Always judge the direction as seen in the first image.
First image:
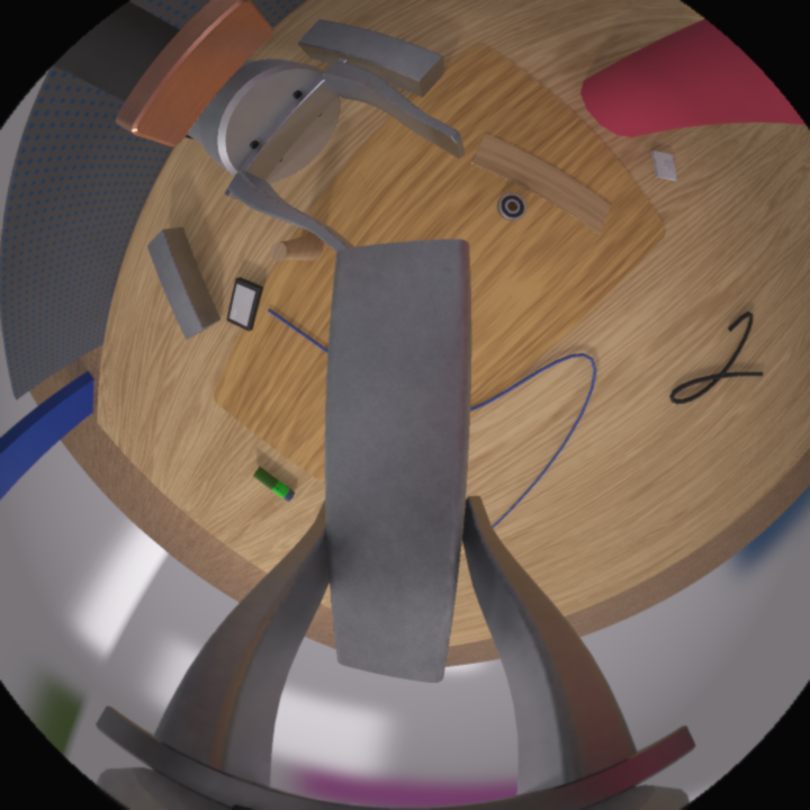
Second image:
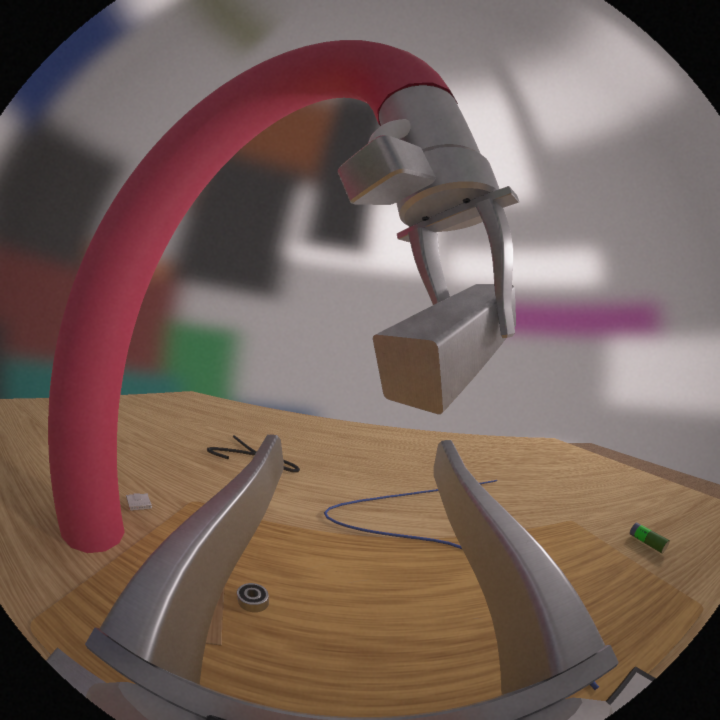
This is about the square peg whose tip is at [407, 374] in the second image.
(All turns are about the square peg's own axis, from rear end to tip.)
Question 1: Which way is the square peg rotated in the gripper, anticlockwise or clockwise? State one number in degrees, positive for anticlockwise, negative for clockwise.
+12.0
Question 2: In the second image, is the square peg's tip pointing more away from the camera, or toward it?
Toward
